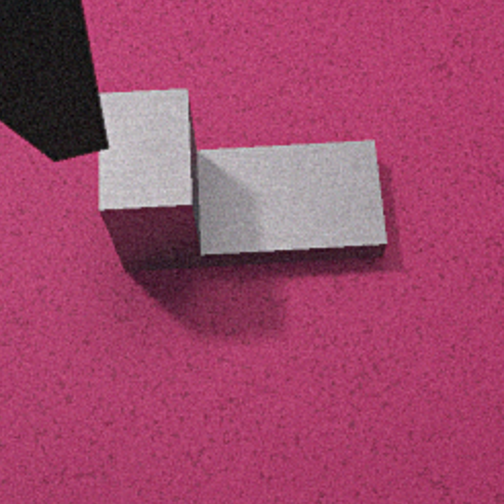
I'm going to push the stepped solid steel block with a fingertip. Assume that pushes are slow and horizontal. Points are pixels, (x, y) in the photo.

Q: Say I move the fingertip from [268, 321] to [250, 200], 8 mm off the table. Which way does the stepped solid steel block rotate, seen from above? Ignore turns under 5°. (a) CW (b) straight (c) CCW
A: c
